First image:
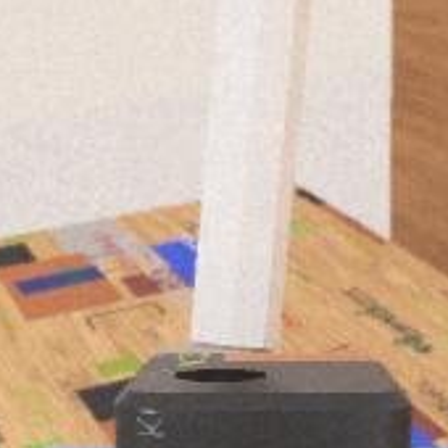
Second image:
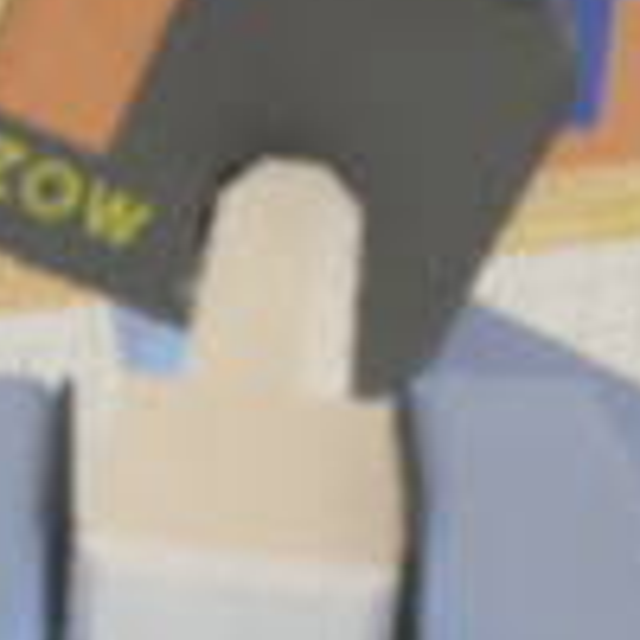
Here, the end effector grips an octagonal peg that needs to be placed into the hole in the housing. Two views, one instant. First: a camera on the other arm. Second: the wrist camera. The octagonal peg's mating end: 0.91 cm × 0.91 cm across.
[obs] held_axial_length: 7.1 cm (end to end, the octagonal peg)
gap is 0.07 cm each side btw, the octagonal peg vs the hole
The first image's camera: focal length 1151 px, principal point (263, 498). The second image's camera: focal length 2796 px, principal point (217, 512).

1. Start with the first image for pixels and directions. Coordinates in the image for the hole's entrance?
(219, 375)

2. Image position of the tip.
(233, 349)

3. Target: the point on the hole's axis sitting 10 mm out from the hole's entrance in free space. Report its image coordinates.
(219, 283)

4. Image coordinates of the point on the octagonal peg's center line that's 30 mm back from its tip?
(259, 66)

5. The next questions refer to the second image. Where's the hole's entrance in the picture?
(278, 228)

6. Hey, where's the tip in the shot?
(287, 227)

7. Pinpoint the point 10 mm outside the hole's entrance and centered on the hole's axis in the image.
(276, 291)

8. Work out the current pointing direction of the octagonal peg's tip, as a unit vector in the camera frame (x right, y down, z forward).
[0.06, -0.38, 0.92]

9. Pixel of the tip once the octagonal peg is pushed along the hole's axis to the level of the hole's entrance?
(288, 209)

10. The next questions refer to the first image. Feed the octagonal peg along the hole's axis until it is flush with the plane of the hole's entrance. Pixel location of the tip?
(233, 375)

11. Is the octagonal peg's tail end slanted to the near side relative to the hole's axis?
No

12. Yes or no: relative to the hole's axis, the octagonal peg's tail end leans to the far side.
Yes

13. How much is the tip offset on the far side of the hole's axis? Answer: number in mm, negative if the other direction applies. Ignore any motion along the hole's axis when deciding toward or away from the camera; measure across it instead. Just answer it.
0

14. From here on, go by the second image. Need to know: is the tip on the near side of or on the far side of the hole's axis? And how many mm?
Near side, 1 mm
